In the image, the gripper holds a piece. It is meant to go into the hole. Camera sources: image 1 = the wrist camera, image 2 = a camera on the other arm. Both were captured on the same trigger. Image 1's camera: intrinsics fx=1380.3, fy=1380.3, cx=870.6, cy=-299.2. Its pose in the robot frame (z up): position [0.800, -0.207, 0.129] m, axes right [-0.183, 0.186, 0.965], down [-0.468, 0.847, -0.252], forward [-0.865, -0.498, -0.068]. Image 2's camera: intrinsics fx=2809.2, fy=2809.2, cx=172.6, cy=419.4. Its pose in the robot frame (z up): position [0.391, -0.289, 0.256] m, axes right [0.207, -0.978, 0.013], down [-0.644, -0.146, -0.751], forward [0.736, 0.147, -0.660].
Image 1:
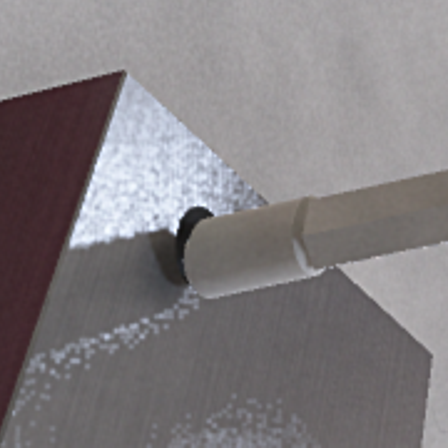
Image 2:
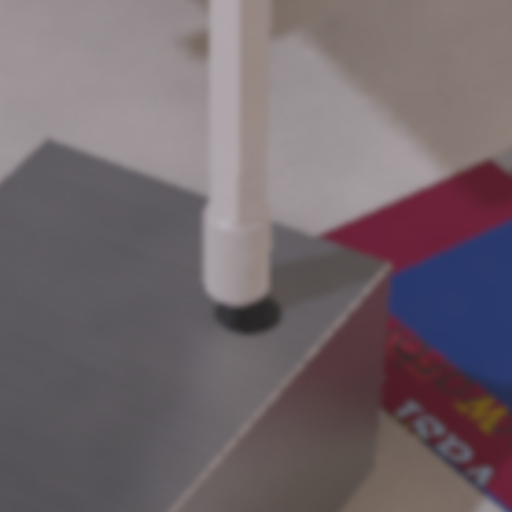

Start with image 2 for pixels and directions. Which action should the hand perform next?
Shift the piece 0.0015 m right and 0.0024 m toward the camera. Then slide it straight in.
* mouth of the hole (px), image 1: (199, 247)
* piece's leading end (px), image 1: (200, 259)
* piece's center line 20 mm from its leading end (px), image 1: (382, 220)
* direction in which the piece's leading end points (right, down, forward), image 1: [-0.97, 0.23, 0.07]
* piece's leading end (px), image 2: (237, 290)
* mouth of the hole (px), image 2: (248, 313)
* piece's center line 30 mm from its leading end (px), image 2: (239, 92)
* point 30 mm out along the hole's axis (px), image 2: (256, 114)
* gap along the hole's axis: 0.0016 m
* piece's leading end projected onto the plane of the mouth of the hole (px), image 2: (236, 300)
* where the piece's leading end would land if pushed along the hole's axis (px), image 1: (186, 263)
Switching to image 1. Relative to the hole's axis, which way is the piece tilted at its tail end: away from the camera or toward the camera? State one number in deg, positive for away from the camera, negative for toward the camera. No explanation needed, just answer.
0
